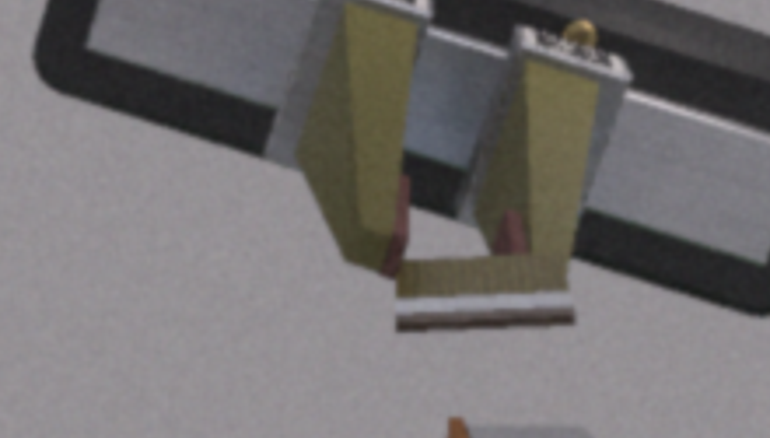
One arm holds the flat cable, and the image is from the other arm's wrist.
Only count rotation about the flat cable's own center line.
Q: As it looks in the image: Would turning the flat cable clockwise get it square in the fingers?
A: yes

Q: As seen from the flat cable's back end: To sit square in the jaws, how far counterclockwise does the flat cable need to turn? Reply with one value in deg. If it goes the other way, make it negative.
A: 21
